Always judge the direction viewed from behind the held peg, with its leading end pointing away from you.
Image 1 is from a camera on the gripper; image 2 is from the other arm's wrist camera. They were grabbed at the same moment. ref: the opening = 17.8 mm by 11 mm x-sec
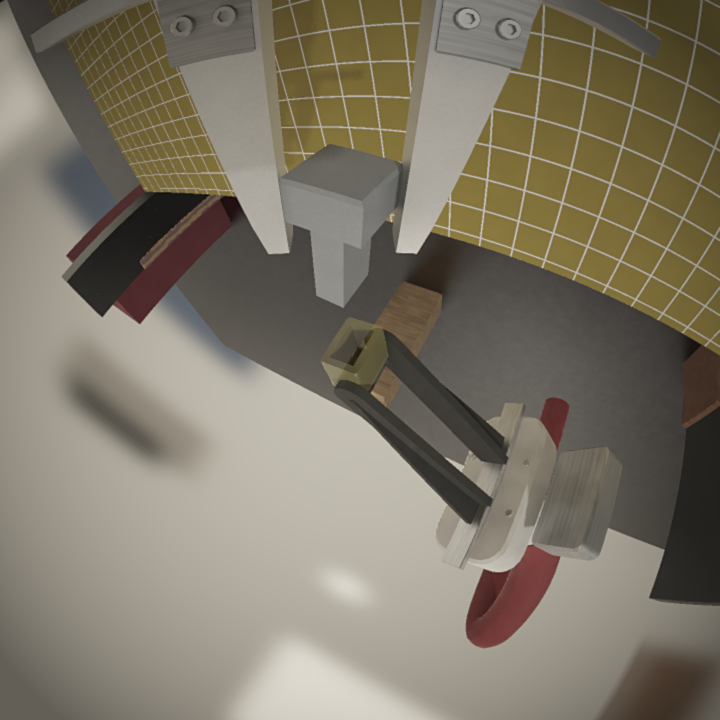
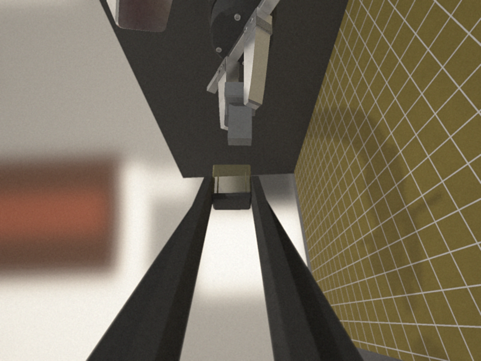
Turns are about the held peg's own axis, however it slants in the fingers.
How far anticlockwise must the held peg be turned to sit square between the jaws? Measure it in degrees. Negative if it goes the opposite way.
30
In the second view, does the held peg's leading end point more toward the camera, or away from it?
Toward
